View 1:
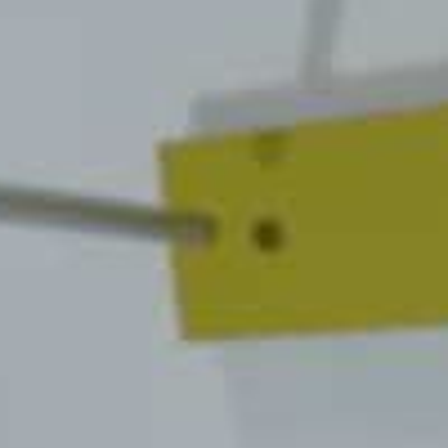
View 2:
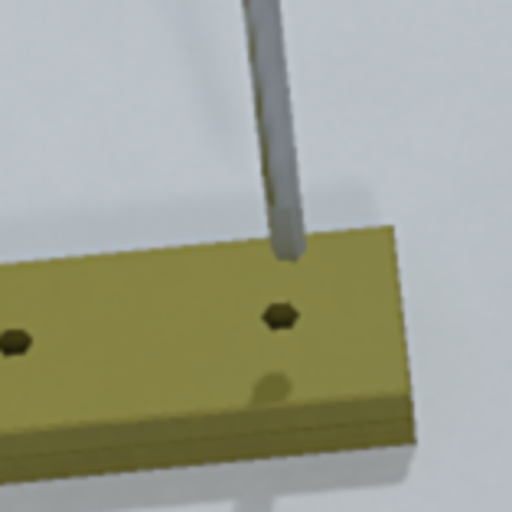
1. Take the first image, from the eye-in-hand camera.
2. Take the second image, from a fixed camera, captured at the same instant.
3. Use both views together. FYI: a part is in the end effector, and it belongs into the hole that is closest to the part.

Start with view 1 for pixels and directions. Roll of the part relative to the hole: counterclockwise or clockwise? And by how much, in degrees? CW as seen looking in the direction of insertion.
Can't tell exactly from this view: somewhere between 22° clockwise and 6° counterclockwise. A closer look or another angle would help.

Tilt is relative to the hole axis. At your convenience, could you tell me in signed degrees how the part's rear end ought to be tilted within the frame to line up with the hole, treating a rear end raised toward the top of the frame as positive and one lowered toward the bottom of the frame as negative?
-7°

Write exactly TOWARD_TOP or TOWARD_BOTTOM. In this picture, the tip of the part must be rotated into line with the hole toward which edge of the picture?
TOWARD_TOP

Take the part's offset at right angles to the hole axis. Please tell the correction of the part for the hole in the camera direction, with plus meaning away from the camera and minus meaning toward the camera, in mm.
-1 mm

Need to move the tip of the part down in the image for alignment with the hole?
yes
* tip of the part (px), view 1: [206, 230]
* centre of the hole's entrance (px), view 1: [268, 234]
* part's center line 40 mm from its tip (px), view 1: [3, 202]
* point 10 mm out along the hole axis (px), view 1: [228, 241]
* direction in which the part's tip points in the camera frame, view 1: [0.59, 0.12, 0.80]
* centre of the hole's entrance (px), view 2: [280, 316]
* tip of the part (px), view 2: [288, 249]
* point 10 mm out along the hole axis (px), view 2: [273, 251]
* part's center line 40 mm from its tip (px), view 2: [262, 14]
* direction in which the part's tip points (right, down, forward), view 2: [0.08, 0.59, 0.80]
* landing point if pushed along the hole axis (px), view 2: [296, 326]
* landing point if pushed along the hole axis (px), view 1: [253, 222]
